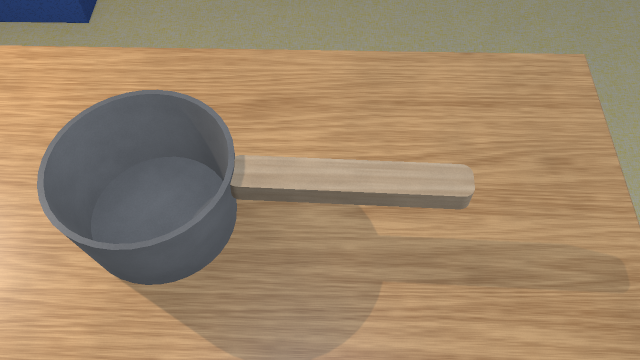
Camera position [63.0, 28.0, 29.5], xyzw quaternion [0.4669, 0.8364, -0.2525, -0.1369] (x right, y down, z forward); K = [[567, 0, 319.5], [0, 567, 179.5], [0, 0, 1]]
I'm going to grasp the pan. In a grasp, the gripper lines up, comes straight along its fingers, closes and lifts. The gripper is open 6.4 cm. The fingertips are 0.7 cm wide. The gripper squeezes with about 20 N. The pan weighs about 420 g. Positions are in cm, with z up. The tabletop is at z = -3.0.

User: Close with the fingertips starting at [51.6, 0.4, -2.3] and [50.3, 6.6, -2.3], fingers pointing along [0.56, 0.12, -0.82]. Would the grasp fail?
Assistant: Yes.
